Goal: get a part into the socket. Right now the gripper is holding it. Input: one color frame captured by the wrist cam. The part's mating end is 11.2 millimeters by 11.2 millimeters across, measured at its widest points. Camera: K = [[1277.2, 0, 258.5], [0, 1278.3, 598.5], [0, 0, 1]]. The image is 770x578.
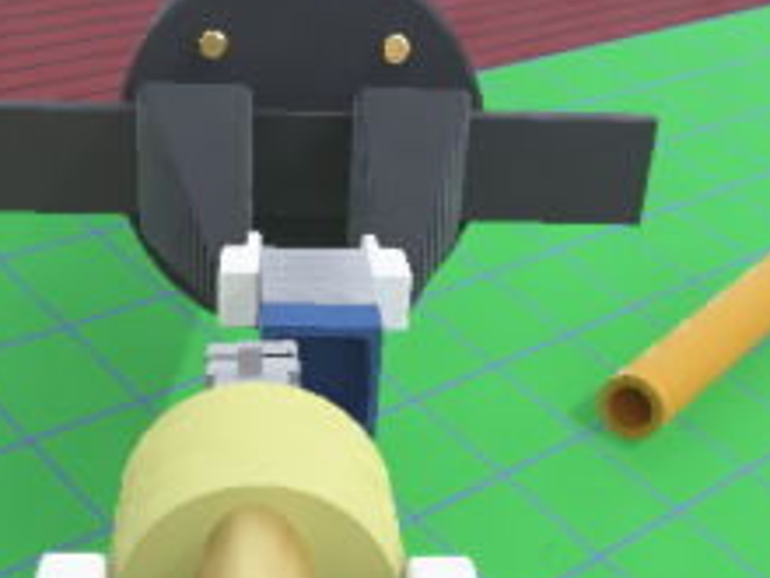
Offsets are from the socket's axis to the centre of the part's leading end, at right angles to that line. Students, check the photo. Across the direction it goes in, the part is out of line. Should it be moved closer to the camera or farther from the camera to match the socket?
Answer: Farther

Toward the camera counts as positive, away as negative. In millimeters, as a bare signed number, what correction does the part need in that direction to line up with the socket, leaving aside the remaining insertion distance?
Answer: -1

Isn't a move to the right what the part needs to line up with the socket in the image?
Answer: Yes
